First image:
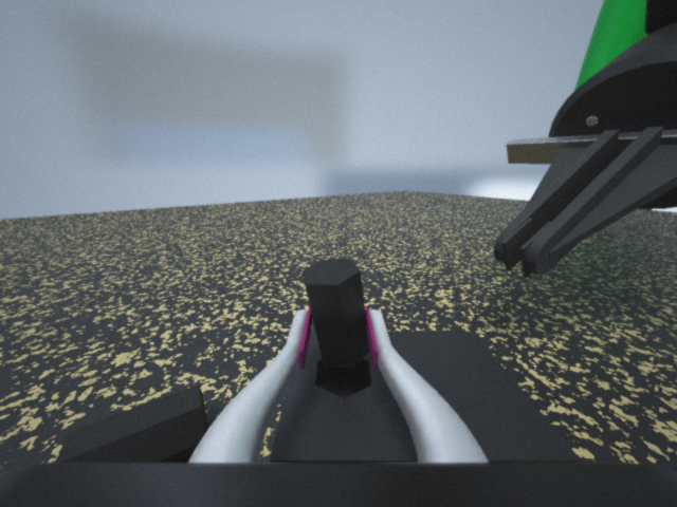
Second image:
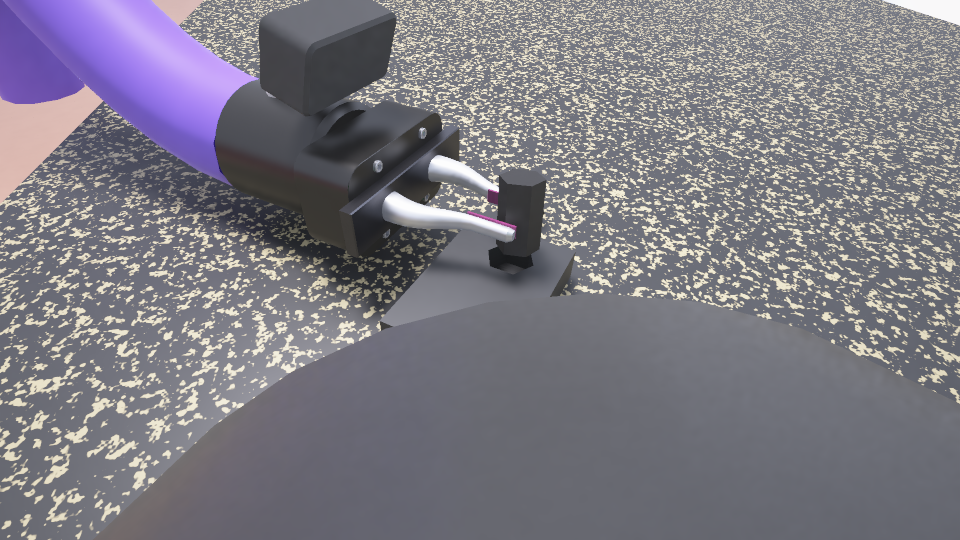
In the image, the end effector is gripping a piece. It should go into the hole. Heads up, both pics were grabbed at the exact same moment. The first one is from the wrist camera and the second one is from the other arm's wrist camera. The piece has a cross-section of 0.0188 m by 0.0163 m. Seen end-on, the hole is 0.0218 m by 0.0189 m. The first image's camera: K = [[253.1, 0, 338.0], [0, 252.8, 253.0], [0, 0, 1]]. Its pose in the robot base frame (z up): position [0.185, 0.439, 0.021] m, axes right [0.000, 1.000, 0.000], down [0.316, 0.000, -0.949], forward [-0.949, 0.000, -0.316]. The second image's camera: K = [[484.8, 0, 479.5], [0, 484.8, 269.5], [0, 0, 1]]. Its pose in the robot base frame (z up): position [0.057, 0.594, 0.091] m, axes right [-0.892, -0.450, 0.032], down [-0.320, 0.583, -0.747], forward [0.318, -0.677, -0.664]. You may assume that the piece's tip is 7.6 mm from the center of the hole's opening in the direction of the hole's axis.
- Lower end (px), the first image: (343, 348)
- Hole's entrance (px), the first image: (343, 372)
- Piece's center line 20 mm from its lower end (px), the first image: (335, 301)
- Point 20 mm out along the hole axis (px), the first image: (343, 323)
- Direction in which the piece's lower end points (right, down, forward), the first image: [0.14, 0.91, 0.39]
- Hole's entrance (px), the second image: (510, 257)
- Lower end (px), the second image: (517, 246)
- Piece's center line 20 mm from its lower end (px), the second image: (520, 203)
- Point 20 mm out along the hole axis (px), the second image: (514, 220)
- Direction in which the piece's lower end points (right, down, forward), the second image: [-0.02, 0.85, 0.53]
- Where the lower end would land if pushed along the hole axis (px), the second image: (516, 260)
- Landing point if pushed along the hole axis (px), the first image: (343, 366)

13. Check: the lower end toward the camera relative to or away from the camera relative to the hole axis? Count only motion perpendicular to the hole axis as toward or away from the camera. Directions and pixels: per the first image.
Away

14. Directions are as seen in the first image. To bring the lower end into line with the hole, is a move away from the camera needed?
No

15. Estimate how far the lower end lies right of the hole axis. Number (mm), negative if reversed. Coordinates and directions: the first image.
0.1

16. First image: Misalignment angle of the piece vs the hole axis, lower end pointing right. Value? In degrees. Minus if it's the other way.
8.1

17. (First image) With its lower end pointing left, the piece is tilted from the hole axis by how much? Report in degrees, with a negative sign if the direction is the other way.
-8.1

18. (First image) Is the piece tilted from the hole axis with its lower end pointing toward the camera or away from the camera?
Away

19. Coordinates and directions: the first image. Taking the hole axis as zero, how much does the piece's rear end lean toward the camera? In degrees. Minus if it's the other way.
4.9

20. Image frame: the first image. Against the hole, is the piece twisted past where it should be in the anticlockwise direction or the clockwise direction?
anticlockwise
